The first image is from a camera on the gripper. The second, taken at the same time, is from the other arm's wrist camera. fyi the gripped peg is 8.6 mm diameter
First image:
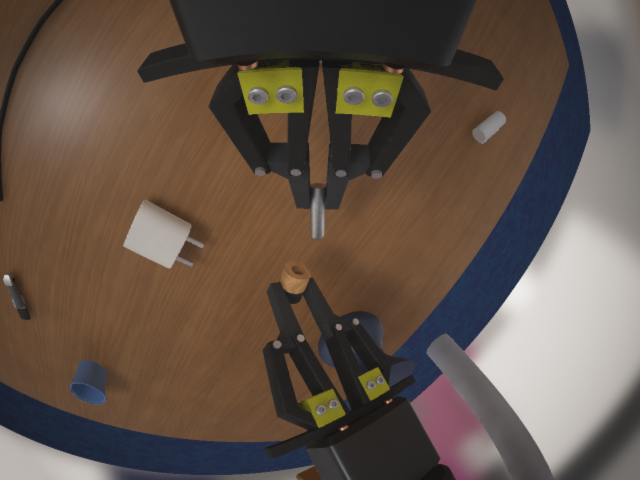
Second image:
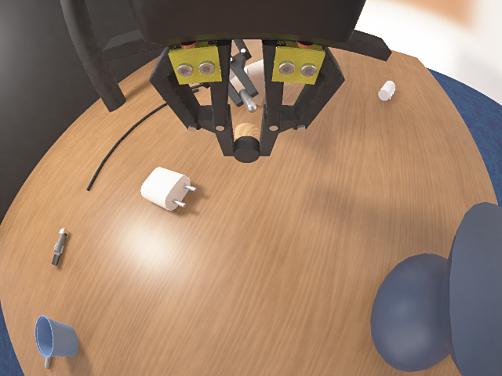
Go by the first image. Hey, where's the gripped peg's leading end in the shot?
(316, 239)
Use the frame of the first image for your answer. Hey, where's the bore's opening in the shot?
(298, 269)
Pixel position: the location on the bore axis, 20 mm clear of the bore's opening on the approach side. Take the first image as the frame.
(307, 245)
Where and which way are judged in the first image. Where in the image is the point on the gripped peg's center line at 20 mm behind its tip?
(317, 209)
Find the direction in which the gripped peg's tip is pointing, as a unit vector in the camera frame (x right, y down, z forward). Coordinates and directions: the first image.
[-0.02, 0.83, 0.55]
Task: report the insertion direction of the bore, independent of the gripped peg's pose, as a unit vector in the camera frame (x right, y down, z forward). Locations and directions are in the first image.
[-0.31, 0.79, 0.52]
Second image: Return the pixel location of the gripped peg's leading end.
(253, 110)
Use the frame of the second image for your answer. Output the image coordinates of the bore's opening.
(246, 131)
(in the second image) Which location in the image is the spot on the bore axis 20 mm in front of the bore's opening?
(246, 113)
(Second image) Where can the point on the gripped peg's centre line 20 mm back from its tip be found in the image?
(247, 99)
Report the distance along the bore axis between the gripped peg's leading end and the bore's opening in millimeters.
24.3 mm
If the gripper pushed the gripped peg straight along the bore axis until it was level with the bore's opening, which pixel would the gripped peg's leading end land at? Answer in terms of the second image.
(254, 131)
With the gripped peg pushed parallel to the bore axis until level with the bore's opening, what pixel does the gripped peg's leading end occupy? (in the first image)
(305, 269)
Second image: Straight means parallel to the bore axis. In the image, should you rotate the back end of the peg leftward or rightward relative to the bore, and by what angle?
Rightward, 15°
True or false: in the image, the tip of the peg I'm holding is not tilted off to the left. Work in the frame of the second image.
True
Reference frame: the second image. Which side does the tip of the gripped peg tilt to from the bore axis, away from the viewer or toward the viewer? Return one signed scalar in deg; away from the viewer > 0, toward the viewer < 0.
-8
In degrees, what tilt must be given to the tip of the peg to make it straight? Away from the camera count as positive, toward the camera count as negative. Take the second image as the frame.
+8°
